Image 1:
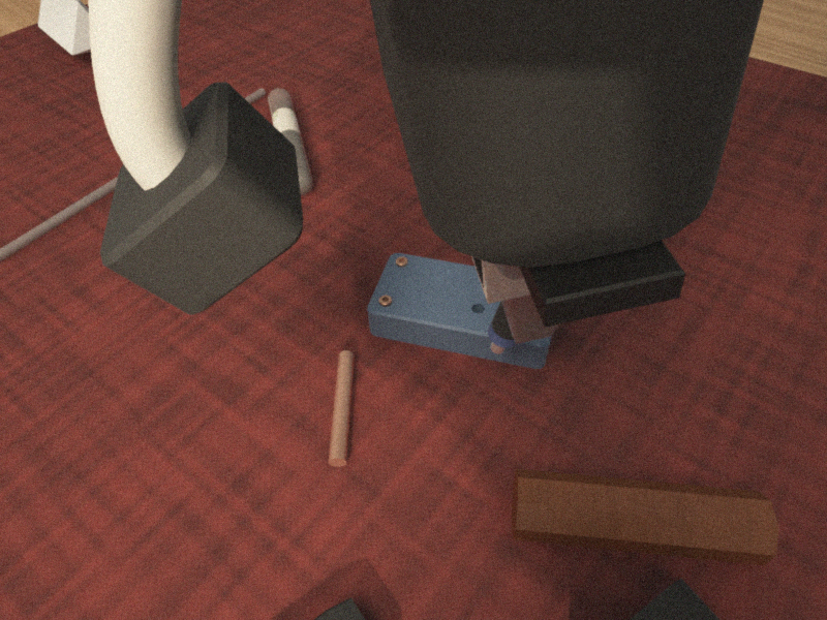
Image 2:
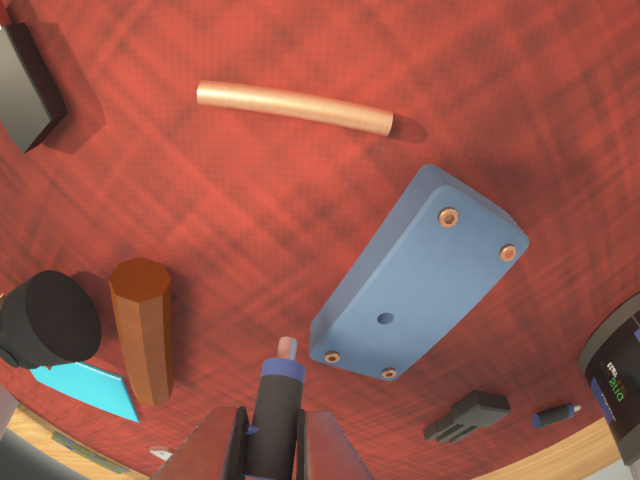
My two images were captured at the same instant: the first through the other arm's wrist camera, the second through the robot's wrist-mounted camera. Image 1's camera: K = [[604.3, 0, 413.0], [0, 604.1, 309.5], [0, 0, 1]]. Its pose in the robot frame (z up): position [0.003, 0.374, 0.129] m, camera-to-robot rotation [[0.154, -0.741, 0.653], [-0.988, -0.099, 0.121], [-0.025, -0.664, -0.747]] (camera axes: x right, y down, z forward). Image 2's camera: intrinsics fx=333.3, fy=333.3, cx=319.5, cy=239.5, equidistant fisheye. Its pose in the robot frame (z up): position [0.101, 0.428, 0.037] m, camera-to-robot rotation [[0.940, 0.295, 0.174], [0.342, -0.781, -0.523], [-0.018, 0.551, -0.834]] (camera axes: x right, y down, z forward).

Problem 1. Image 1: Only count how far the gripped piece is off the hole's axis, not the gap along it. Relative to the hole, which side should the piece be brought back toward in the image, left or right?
Left

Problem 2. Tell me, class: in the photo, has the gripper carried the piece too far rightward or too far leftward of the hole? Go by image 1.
It has carried it too far rightward.

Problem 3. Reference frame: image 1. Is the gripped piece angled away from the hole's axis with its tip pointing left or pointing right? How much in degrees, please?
12° left

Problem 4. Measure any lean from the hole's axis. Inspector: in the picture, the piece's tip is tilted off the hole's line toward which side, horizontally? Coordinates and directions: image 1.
Left

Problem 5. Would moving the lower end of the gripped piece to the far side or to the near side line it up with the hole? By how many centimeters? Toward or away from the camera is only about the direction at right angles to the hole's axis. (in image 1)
2.21 cm to the far side
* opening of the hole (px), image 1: (478, 308)
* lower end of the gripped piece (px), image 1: (497, 348)
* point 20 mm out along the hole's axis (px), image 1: (481, 264)
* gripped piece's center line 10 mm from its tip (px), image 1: (507, 327)
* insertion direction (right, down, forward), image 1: [0.02, 0.66, 0.75]
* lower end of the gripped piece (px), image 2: (288, 340)
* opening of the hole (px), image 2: (385, 318)
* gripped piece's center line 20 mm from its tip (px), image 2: (275, 425)
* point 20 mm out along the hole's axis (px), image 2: (396, 387)
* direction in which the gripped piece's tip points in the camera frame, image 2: [0.09, -0.70, 0.71]
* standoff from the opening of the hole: 0.81 cm
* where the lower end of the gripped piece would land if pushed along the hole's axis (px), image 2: (291, 315)
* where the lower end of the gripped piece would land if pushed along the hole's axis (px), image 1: (495, 364)

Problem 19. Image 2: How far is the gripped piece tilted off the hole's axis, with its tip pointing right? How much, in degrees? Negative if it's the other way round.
5
